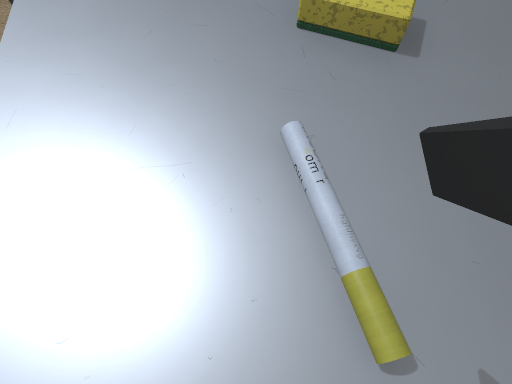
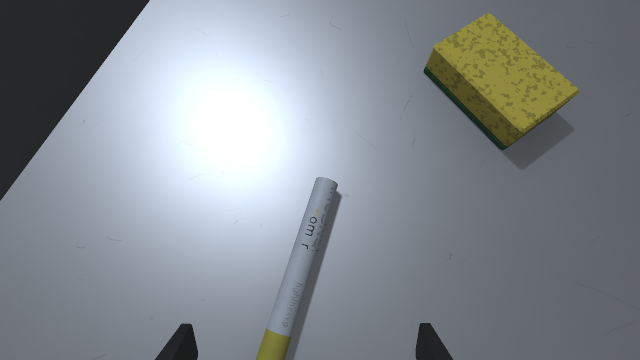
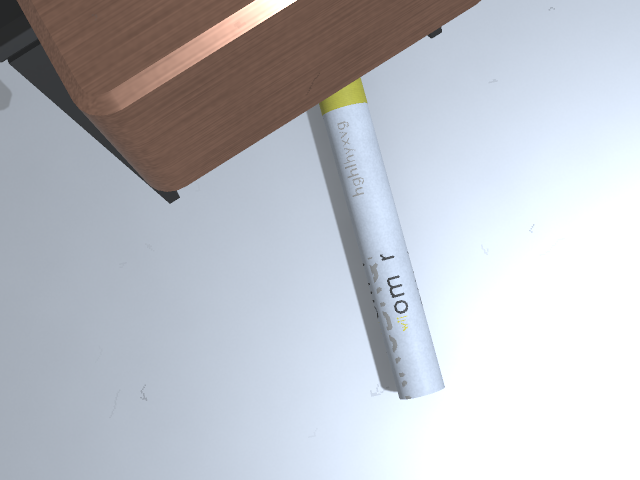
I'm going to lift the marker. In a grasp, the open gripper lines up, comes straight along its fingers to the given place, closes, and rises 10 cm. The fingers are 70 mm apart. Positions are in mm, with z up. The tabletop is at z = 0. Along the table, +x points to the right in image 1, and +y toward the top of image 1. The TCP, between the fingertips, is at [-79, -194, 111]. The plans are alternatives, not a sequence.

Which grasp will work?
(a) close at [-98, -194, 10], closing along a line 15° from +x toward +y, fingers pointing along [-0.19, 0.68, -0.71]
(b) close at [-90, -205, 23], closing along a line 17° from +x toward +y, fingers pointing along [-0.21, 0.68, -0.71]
(a)

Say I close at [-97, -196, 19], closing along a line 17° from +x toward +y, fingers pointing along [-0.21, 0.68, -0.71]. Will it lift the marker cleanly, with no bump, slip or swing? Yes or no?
No

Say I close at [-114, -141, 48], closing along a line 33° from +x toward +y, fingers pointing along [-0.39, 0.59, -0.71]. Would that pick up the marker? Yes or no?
No

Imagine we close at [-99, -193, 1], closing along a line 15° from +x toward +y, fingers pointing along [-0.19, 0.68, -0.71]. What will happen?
A finger hits the table on the way in.
